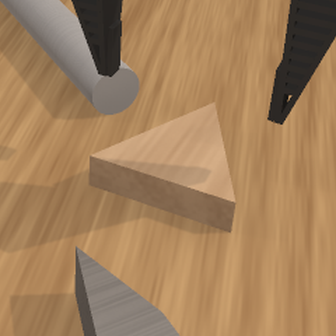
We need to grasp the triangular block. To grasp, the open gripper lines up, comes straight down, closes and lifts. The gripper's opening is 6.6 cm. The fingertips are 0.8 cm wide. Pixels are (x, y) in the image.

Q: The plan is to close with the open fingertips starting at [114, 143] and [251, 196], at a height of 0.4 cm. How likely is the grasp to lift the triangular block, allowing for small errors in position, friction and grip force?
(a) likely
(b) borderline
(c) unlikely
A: b
